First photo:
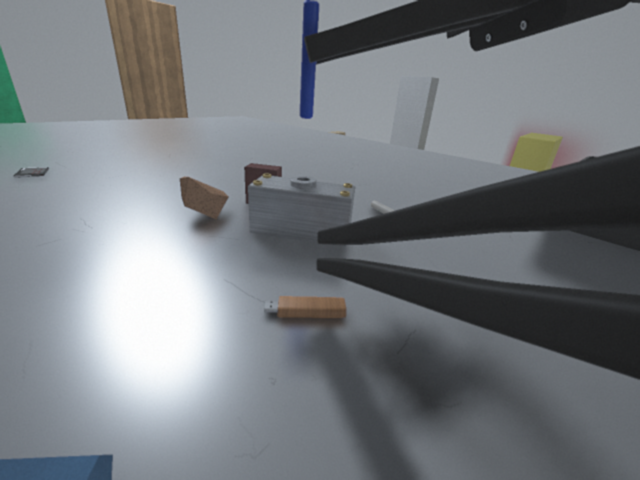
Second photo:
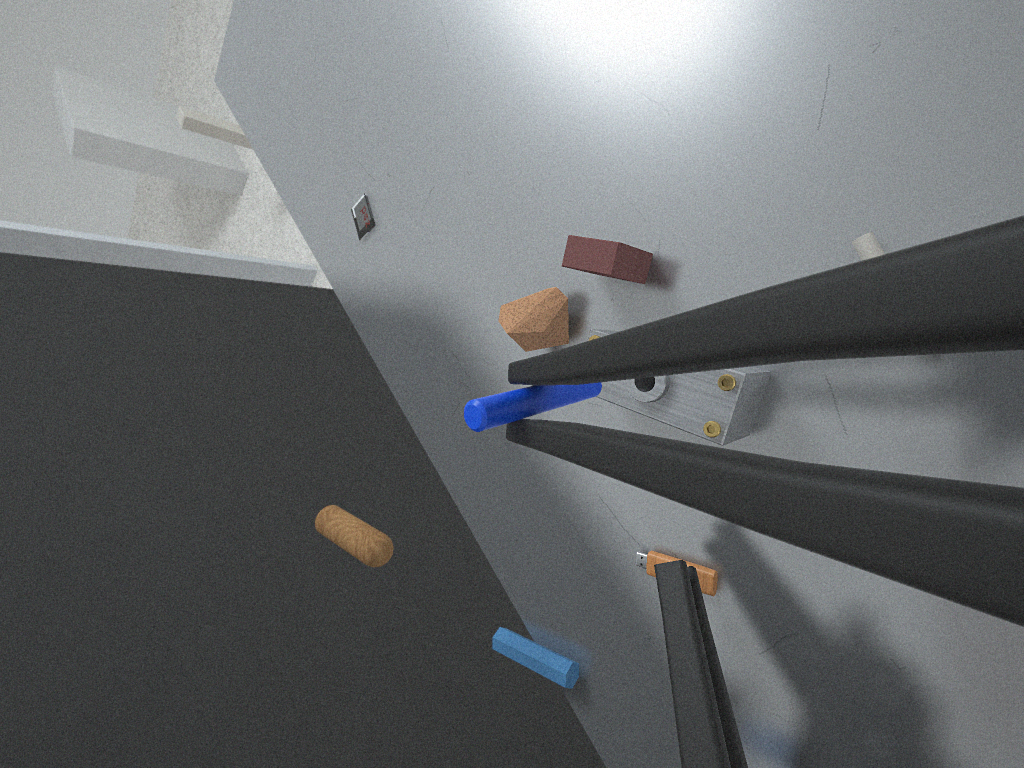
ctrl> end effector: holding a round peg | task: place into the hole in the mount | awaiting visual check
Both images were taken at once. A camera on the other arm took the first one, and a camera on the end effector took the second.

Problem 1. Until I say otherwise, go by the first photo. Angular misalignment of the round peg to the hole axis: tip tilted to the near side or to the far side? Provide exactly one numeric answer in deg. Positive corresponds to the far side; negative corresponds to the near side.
6

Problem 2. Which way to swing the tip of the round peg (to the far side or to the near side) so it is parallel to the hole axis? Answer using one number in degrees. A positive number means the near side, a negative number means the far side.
6

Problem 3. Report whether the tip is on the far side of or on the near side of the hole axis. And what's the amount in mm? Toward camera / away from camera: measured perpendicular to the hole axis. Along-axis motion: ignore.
far side, 0.1 mm

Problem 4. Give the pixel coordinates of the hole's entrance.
(303, 179)

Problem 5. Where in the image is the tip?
(306, 117)

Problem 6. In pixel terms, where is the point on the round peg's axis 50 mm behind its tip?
(310, 30)

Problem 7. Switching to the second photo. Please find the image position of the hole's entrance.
(644, 380)

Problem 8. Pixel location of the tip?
(592, 384)

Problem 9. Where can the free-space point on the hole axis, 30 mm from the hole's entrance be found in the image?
(610, 383)

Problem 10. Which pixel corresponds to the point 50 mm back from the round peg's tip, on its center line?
(505, 407)

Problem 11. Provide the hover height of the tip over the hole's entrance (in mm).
43.1 mm

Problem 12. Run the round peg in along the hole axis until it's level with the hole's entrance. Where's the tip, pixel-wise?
(644, 380)

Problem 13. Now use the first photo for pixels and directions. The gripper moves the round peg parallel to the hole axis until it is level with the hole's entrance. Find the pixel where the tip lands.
(303, 179)
